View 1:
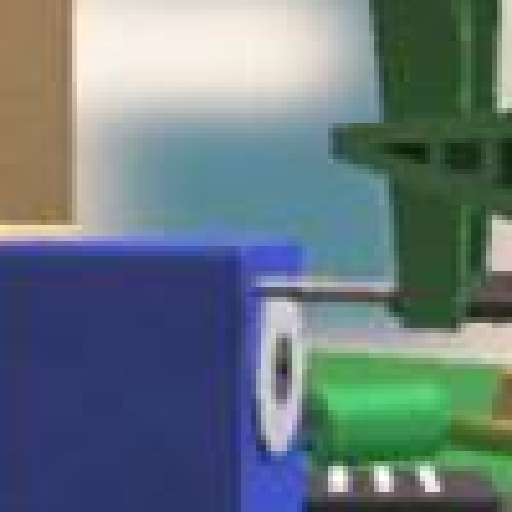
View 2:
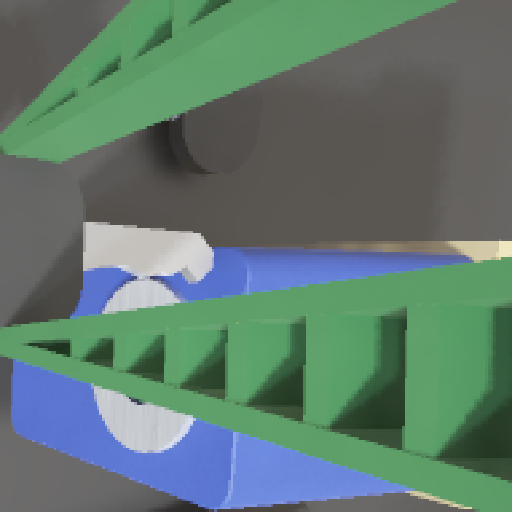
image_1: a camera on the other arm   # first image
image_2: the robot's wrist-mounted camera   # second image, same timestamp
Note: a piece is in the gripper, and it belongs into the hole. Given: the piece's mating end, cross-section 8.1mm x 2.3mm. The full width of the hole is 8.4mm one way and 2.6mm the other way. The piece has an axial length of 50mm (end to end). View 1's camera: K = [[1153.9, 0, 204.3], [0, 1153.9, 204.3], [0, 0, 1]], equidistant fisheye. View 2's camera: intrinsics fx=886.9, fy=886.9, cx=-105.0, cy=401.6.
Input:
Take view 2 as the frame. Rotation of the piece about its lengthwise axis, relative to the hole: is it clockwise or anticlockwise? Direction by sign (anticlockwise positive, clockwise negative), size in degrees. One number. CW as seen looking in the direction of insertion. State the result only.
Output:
7.6
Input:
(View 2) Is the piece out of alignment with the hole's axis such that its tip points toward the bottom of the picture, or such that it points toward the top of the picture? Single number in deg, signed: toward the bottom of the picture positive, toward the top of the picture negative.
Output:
2.7
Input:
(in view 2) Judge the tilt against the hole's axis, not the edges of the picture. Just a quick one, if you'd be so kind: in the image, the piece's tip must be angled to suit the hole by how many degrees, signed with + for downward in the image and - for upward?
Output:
-2.7°
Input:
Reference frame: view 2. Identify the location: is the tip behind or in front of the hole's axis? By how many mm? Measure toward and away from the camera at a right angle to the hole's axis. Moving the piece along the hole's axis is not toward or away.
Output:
in front, 18.1 mm
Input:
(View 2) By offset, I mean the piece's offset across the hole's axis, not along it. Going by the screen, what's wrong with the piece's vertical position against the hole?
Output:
It's high
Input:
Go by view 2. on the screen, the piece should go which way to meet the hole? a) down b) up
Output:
a
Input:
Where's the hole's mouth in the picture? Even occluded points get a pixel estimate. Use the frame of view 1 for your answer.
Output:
(283, 369)
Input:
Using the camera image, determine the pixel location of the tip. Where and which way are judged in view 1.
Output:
(255, 287)
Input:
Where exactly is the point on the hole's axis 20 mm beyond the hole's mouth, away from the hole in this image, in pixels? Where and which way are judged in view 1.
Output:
(387, 372)
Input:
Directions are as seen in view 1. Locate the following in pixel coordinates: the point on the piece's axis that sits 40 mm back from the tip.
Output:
(486, 295)
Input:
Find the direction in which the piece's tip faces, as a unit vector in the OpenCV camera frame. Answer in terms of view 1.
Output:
[-0.93, -0.01, 0.37]
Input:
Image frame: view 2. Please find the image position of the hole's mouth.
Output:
(139, 366)
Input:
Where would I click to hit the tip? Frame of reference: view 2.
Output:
(208, 260)
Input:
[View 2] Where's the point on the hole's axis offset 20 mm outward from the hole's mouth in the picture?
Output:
(44, 368)
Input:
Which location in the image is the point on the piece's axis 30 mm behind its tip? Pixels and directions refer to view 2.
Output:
(48, 247)
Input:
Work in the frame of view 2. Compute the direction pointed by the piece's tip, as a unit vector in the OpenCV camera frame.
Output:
[0.94, 0.01, 0.35]
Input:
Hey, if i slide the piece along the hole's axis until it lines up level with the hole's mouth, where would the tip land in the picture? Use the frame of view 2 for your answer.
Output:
(210, 260)
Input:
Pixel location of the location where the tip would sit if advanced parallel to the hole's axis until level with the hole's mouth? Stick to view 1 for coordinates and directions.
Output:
(253, 287)
